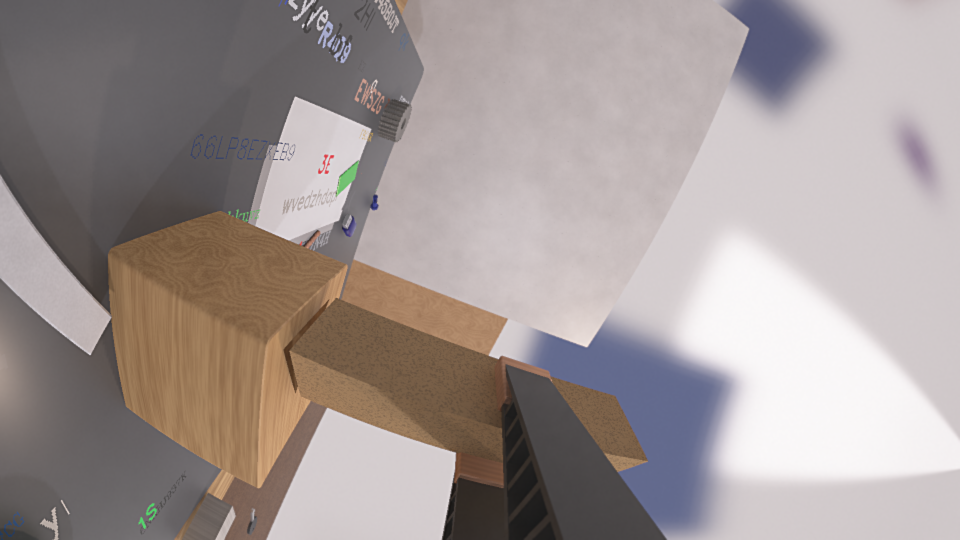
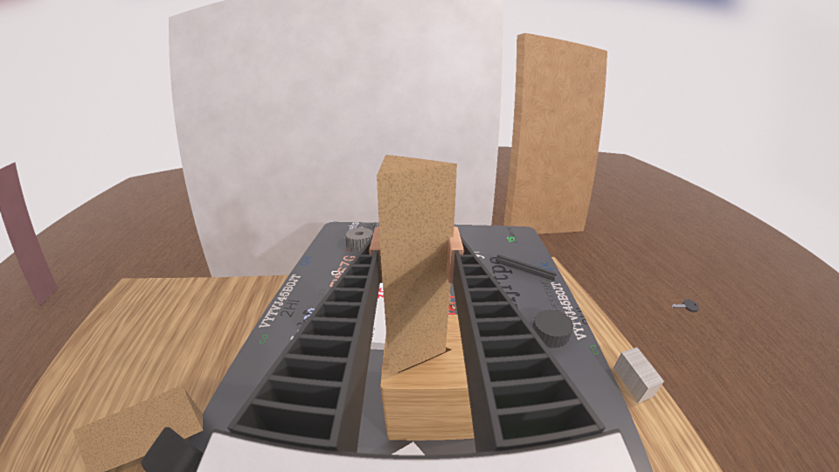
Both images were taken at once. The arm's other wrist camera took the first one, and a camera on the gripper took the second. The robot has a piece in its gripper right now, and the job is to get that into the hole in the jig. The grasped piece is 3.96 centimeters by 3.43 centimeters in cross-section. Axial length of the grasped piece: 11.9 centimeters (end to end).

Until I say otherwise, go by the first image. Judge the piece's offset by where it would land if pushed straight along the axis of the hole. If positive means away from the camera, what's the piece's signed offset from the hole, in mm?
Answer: -7.2 mm
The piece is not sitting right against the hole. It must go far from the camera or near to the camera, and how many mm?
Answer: Far from the camera, by 7.2 mm.
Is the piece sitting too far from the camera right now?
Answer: No
